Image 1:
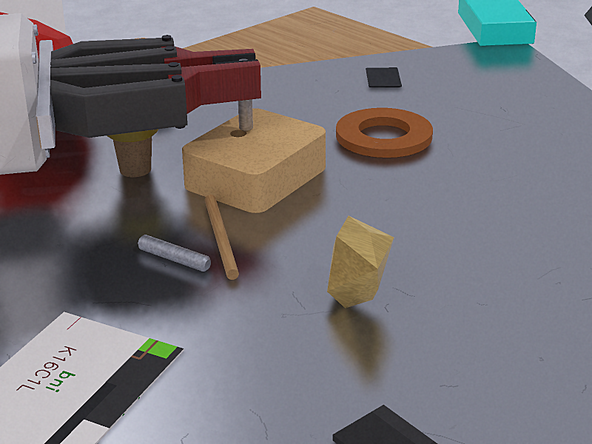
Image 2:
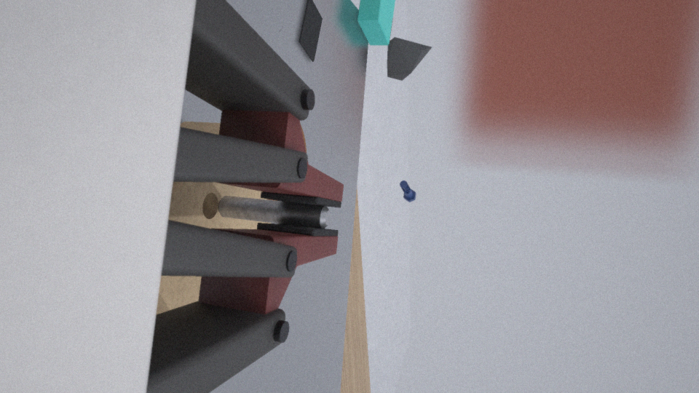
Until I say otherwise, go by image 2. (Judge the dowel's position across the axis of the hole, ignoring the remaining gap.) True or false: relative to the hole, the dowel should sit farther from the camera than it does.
False
